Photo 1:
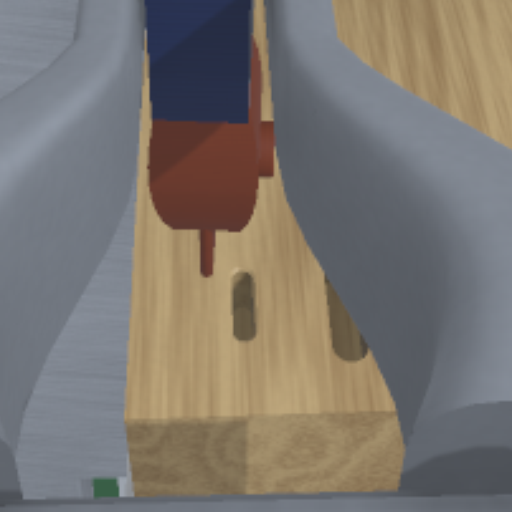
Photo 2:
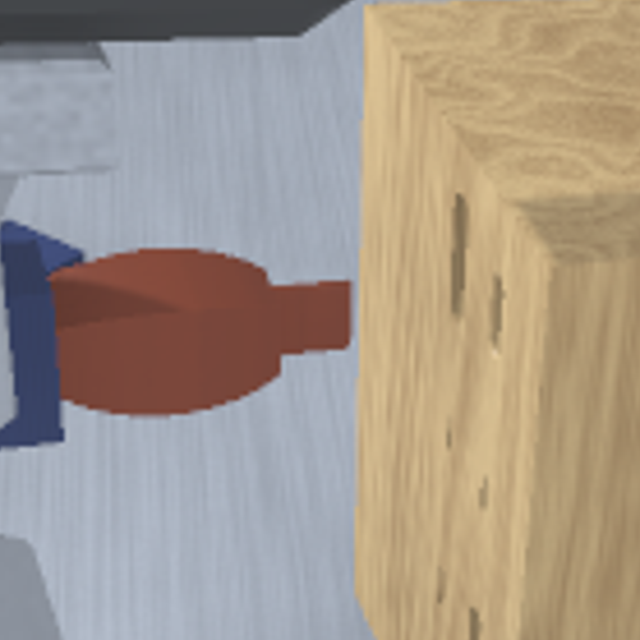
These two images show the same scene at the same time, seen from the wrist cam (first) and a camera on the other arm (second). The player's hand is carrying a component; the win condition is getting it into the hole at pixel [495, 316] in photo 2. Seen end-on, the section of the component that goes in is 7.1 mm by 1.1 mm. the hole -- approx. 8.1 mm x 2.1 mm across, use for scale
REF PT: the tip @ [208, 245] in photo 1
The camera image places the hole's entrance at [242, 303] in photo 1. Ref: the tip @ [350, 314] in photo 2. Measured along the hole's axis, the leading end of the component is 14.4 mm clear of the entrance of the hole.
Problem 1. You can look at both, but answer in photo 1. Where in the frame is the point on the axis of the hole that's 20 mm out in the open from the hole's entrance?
[240, 169]

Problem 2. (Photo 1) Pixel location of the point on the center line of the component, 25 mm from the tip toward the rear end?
[206, 41]

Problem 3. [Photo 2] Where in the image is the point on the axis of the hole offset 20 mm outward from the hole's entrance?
[274, 341]

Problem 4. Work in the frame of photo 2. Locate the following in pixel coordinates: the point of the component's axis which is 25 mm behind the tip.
[35, 344]

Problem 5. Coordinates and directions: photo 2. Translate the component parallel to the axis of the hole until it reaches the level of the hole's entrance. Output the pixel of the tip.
[510, 296]

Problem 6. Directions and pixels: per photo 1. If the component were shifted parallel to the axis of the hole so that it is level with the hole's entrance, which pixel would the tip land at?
[213, 339]

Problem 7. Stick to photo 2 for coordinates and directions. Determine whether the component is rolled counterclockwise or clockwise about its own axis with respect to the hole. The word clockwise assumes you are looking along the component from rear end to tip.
Clockwise

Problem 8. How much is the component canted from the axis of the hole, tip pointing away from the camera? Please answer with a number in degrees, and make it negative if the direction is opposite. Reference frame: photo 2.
-0.9

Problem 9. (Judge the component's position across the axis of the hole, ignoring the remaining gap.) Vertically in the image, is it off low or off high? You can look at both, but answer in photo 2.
High

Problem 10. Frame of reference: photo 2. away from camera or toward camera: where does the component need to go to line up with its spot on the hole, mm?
away from camera, 4.8 mm

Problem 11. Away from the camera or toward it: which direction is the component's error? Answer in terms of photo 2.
Toward the camera.

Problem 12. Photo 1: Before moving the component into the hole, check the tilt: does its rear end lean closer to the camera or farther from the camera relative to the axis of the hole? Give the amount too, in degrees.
Closer, 0.2°
